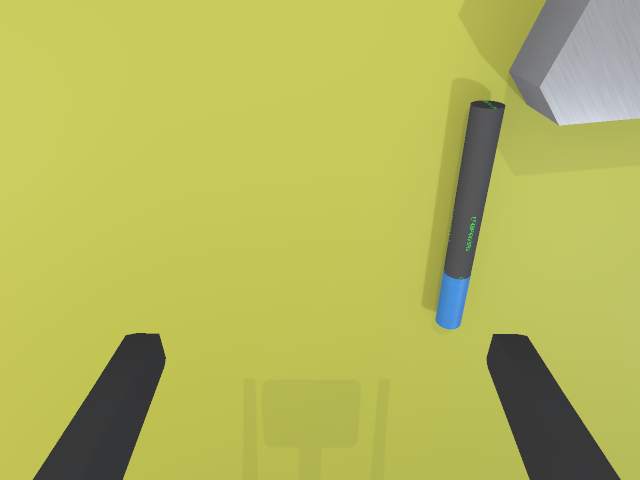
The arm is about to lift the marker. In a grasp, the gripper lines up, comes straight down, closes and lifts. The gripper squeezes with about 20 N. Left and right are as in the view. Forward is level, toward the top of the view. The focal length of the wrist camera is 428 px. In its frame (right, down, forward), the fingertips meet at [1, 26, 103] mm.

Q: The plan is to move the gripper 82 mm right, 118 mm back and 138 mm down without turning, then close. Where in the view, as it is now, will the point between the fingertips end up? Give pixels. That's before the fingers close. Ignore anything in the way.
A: [447, 321]

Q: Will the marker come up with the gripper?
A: Yes.
